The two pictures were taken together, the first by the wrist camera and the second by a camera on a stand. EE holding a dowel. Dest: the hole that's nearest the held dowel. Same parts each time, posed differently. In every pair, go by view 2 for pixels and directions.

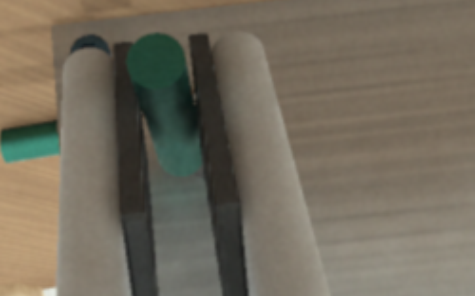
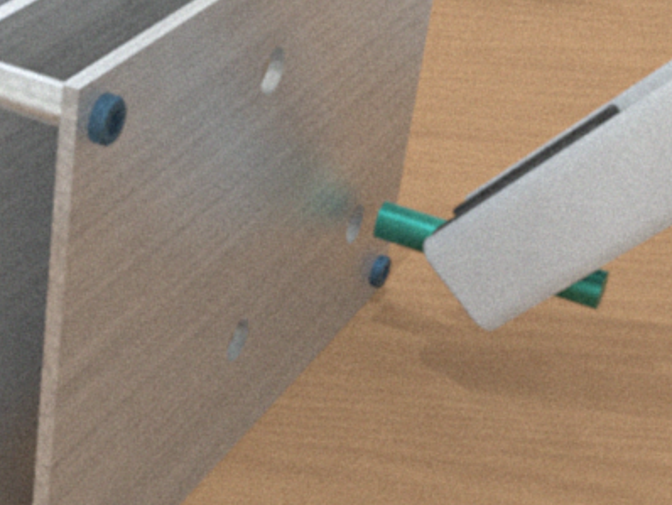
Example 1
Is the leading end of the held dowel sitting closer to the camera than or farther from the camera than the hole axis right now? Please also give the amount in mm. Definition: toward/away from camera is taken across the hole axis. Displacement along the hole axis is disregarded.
2.9 mm farther
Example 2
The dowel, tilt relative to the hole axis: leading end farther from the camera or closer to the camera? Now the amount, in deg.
3° closer
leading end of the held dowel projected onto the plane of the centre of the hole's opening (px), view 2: (363, 213)
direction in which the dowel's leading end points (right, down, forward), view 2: [-0.88, -0.30, 0.36]

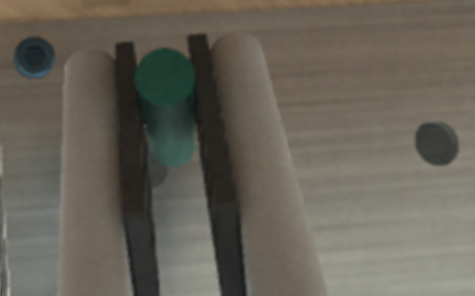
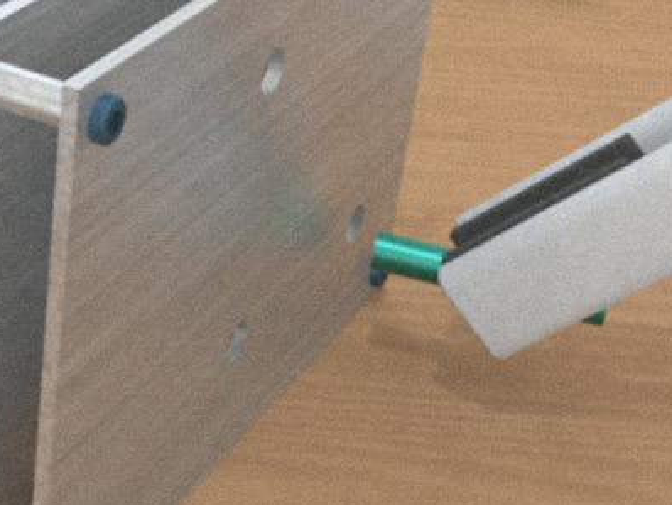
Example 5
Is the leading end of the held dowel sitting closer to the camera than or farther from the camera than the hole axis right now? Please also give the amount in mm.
1.6 mm closer
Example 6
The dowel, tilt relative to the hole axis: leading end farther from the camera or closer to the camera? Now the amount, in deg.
11° closer
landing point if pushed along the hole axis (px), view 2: (346, 239)
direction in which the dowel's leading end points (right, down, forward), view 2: [-0.95, -0.24, 0.22]

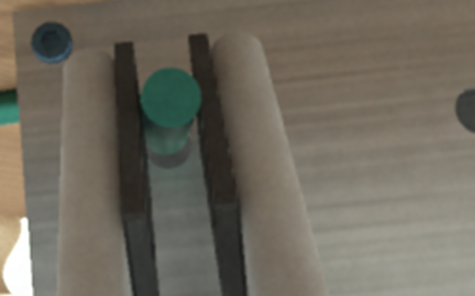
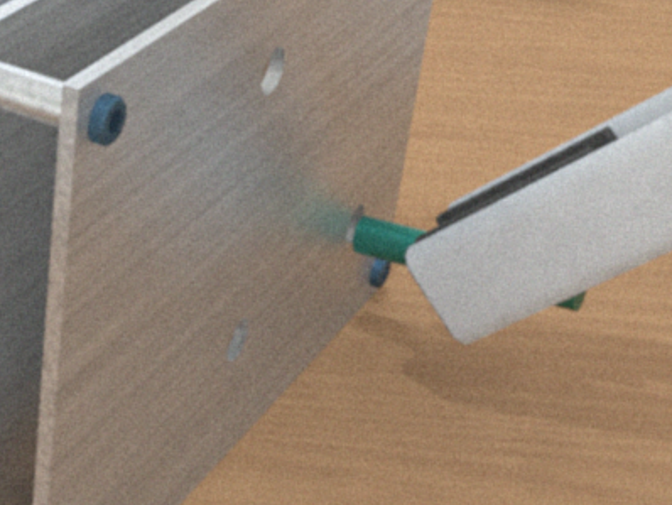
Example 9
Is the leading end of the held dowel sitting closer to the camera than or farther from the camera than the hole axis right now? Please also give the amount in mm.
0.9 mm farther
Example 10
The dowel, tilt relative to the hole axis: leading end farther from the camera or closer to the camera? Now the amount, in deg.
4° farther
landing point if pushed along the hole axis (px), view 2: (354, 232)
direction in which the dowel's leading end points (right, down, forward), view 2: [-0.85, -0.23, 0.47]

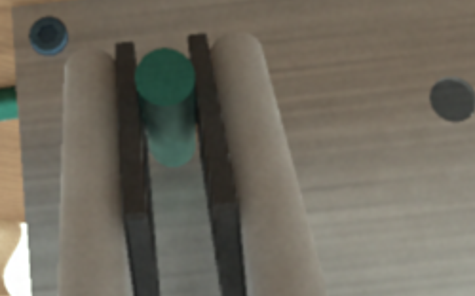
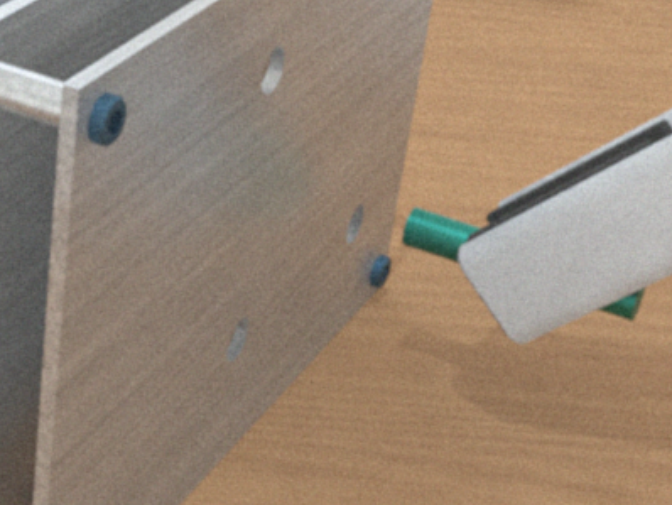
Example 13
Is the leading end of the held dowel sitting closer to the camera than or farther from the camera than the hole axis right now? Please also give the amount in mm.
3.6 mm closer
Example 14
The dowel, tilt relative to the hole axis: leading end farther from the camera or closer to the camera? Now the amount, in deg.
0°
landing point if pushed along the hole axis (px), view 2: (354, 207)
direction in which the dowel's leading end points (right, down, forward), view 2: [-0.86, -0.30, 0.40]

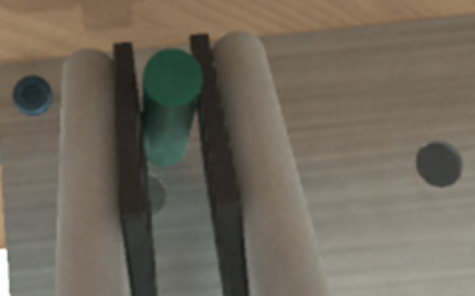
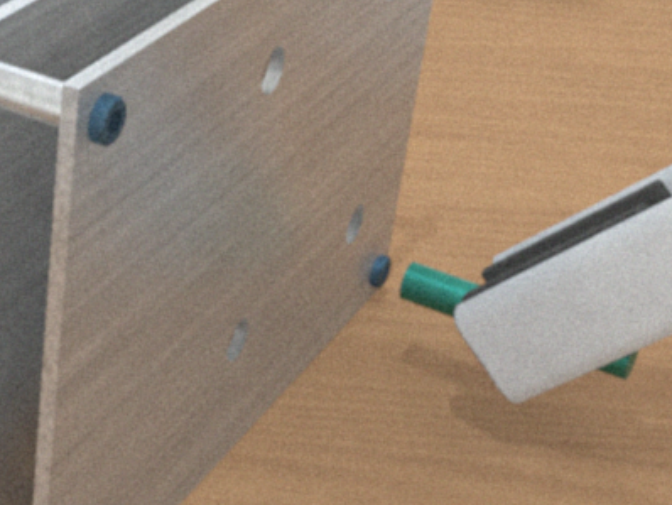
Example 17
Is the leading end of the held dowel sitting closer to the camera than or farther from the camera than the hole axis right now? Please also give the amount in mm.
0.8 mm closer
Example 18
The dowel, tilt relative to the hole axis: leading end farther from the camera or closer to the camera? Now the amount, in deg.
2° farther
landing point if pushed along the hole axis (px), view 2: (342, 257)
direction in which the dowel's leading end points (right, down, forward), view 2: [-0.85, -0.31, 0.43]
